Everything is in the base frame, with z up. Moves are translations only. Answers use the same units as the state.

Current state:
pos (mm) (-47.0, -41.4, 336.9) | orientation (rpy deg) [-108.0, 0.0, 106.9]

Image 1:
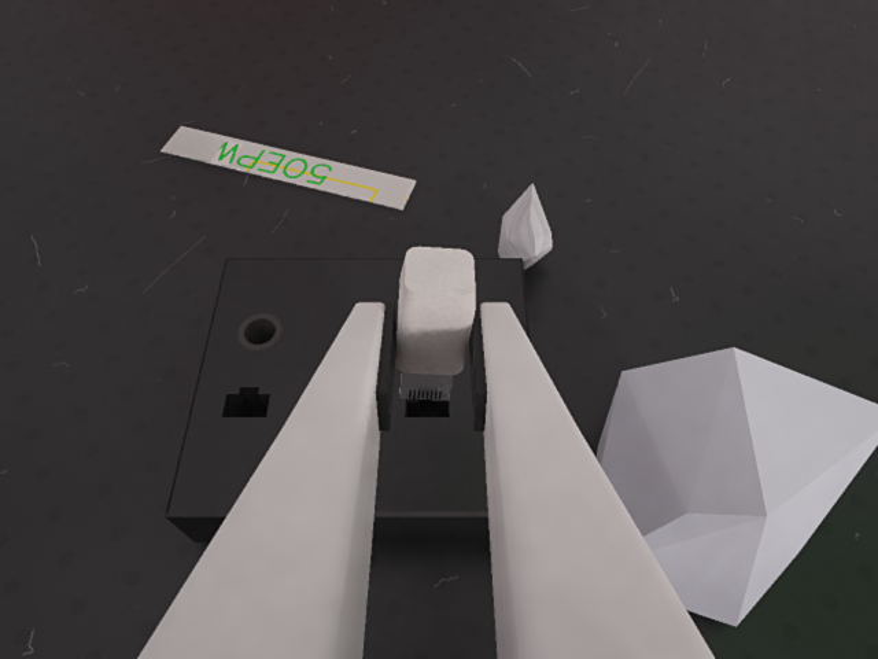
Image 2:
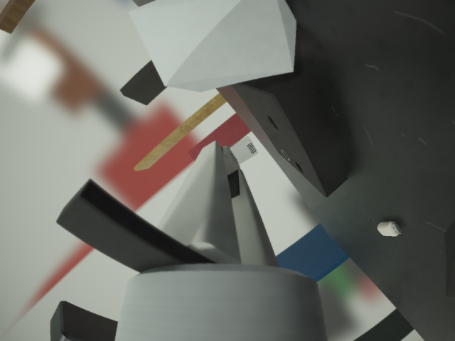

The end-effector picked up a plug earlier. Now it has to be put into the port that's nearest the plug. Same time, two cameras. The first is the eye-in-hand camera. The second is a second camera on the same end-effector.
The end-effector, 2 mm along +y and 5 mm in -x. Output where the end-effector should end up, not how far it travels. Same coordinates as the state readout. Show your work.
Now at (-47.0, -41.4, 336.9)
Move by (-5.0, 2.0, 0.0)
x: -47.0 - 5.0 = -52.0
y: -41.4 + 2.0 = -39.4
z: 336.9 + 0.0 = 336.9
So: (-52.0, -39.4, 336.9)
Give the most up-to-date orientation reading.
[-108.0, 0.0, 106.9]
